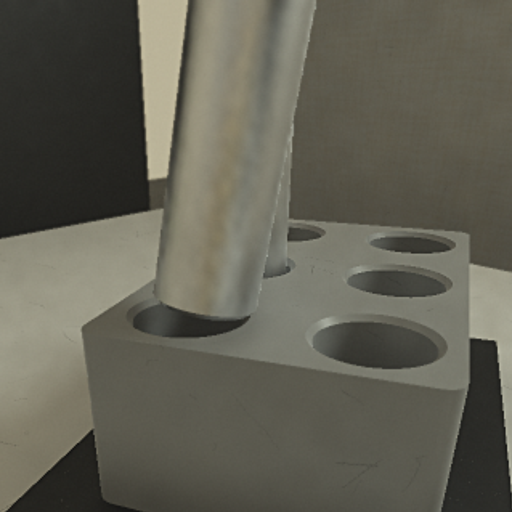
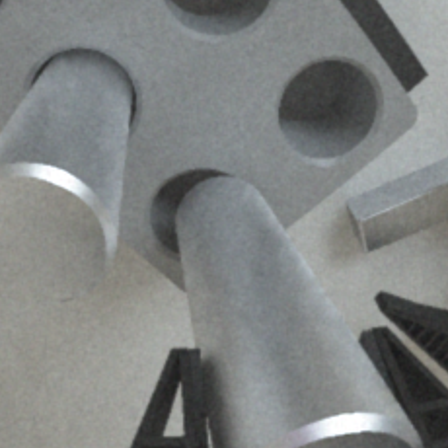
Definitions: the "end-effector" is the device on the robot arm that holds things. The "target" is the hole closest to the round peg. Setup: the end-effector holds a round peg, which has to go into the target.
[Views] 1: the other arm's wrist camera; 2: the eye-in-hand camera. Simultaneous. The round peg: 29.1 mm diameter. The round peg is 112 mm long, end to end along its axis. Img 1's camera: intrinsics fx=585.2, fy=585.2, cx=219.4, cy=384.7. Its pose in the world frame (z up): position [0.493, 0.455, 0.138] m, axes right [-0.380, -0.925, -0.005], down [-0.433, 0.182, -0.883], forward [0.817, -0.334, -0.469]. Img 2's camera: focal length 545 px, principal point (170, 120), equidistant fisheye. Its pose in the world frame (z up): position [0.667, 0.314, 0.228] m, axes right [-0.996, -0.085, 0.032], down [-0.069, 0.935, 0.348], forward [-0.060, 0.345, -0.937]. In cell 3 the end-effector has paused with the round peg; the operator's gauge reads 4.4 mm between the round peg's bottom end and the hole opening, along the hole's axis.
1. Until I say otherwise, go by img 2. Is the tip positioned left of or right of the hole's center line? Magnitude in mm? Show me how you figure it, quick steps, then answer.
Tip at (221, 219), hole at (200, 218)
Gap along the axis ≈ 4.4 mm
Pushed straight in, it lands at (219, 212)
Its miss has a component of 20.7 px right
Scale that way ≈ 3.11 px/mm
Offset = 20.7 / 3.11 = 6.7 mm
Final answer: 6.7 mm right
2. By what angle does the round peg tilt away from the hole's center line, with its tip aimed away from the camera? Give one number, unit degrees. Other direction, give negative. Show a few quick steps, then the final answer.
If it were straight, the round peg would be seen about 32° from end-on
It's seen about 22° from end-on
Its back end leans 32 - 22 = 10° closer to the camera, so its tip points farther from the camera
Final answer: +10
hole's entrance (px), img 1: (188, 313)
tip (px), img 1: (204, 304)
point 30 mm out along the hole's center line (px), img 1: (185, 207)
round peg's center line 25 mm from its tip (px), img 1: (218, 213)
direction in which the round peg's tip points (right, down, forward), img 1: [-0.16, 0.90, 0.40]
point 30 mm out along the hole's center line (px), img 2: (208, 274)
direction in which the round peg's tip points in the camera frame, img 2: [-0.05, -0.18, 0.98]
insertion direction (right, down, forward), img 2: [-0.03, -0.35, 0.94]
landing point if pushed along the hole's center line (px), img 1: (204, 319)
